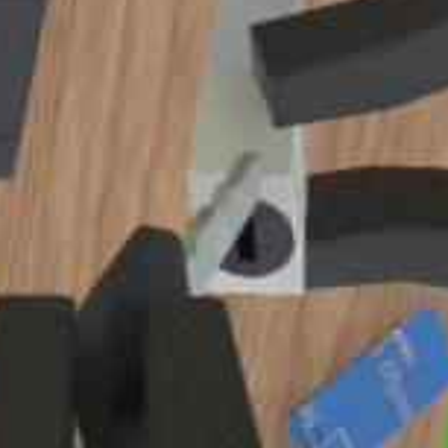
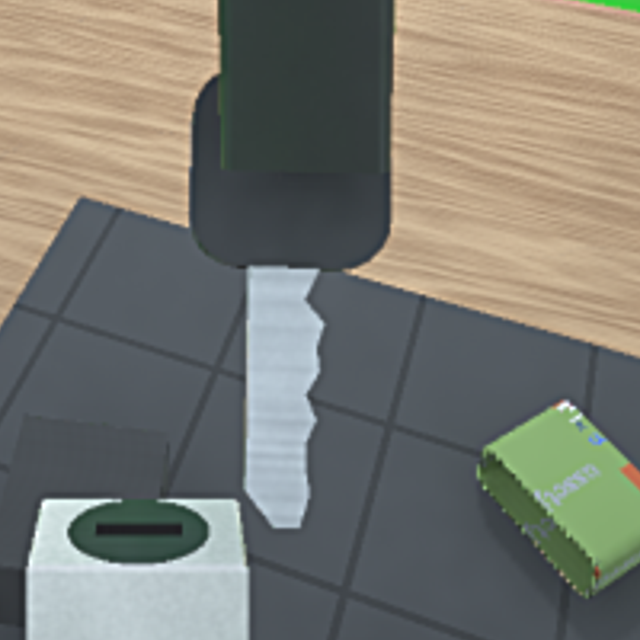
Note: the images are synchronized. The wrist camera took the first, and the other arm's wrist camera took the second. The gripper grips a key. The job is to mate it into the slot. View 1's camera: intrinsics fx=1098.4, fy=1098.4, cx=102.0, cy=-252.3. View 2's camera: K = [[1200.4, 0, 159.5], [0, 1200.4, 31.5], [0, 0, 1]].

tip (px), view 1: [254, 161]
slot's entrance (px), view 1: [244, 237]
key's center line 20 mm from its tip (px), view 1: [190, 261]
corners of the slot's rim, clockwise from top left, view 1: [232, 212], [251, 212], [257, 261], [238, 261]
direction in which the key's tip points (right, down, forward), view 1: [0.49, -0.28, 0.83]
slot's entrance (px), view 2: [138, 530]
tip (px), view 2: [285, 526]
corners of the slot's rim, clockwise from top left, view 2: [96, 523], [181, 523], [182, 536], [94, 536]
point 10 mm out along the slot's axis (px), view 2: [138, 427]
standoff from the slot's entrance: 1.7 mm
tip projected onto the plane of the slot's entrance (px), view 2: [285, 543]
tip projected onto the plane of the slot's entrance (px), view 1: [255, 153]
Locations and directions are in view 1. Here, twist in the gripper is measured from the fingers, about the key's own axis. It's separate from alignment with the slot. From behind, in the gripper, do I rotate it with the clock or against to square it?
with
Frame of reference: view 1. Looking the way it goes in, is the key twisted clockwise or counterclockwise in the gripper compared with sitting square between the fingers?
It's twisted counterclockwise in the gripper.
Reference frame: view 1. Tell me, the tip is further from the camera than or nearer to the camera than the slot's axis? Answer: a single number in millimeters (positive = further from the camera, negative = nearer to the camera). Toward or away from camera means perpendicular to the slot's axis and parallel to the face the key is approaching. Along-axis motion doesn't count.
-14.0
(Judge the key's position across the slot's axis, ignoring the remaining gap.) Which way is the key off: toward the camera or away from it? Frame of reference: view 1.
Toward the camera, 14.0 mm.
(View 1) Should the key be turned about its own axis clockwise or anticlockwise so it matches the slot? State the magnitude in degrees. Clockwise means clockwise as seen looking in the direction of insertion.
clockwise, 2°
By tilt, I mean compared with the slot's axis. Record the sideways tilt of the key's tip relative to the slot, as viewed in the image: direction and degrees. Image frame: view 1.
Right, 19°
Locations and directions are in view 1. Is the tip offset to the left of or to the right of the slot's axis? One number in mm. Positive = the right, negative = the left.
+0.4
